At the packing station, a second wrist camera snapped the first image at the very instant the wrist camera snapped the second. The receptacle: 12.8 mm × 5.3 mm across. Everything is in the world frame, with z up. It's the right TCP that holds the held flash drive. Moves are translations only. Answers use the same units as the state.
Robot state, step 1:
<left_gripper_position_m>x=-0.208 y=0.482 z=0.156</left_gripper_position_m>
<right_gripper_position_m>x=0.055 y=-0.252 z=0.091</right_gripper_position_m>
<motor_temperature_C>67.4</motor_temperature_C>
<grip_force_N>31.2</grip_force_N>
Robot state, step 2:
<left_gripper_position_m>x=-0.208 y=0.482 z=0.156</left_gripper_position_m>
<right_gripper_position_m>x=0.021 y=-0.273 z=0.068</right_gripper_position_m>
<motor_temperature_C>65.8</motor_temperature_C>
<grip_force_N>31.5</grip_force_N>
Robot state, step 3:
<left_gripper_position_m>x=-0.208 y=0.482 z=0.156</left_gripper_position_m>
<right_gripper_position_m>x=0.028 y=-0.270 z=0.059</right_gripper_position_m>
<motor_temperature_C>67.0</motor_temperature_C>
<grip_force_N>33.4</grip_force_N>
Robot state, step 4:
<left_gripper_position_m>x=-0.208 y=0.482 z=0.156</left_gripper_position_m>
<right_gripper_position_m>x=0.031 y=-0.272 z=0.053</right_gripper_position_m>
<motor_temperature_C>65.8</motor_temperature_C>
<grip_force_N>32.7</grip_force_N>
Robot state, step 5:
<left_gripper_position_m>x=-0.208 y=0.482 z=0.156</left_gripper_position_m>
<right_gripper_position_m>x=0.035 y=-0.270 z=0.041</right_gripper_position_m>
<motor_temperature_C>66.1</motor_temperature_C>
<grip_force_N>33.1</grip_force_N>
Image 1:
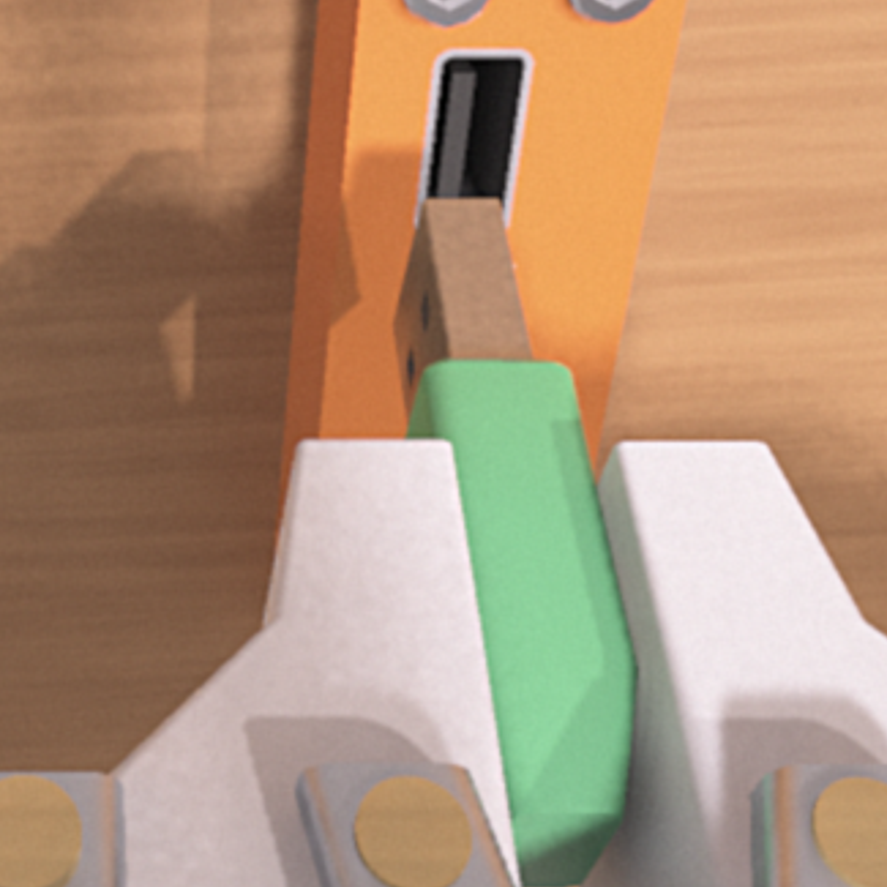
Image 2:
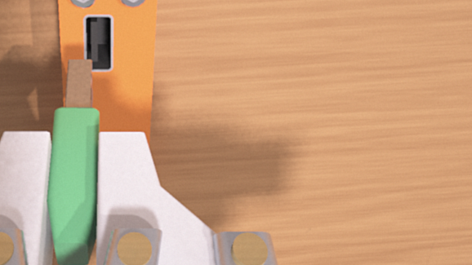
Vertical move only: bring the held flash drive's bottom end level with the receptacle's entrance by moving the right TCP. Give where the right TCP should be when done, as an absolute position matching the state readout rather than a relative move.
x=0.035 y=-0.270 z=0.031
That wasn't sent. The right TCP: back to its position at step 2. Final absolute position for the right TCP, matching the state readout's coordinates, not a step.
x=0.021 y=-0.273 z=0.068
